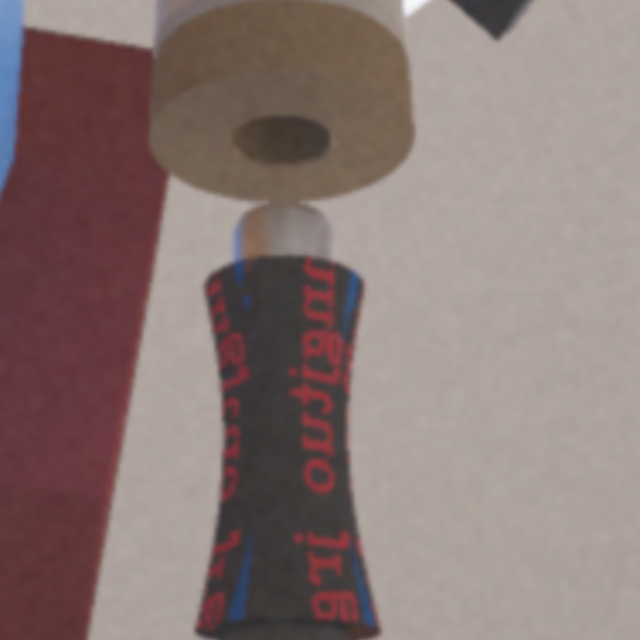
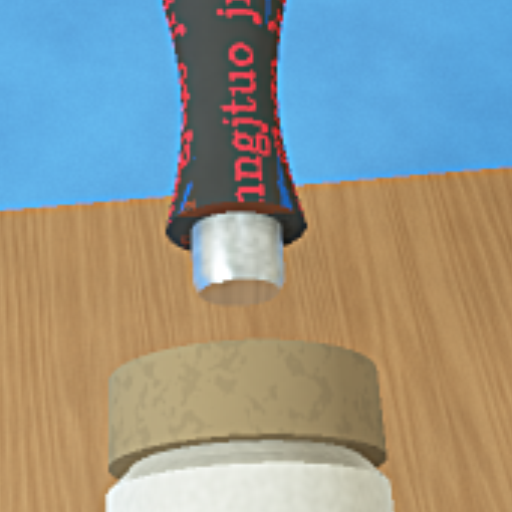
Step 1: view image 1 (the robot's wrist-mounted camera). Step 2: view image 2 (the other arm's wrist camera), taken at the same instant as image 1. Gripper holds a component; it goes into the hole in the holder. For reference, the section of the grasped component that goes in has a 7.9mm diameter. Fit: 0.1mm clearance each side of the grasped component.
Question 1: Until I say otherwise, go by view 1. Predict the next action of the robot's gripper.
It's lined up and straight, so guide it straight in.
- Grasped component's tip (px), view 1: [283, 222]
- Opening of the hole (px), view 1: [281, 142]
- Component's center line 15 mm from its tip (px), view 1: [285, 409]
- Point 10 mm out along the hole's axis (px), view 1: [283, 254]
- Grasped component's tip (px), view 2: [239, 292]
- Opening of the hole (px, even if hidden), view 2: [242, 379]
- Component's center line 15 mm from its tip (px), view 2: [231, 134]
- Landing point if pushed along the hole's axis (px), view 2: [244, 379]
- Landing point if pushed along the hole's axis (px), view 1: [282, 142]
